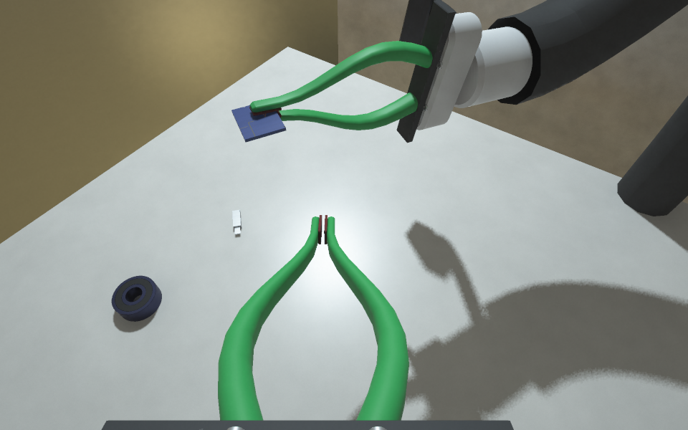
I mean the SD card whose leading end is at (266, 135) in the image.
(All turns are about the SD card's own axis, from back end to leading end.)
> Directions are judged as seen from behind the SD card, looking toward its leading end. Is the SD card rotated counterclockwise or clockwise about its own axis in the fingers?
Clockwise
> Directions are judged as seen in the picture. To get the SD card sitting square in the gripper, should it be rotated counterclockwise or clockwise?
Clockwise
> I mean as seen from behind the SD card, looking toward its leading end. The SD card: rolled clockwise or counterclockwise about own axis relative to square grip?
Clockwise
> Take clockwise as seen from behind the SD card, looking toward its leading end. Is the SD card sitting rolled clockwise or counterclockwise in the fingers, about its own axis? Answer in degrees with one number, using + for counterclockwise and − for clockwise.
-7
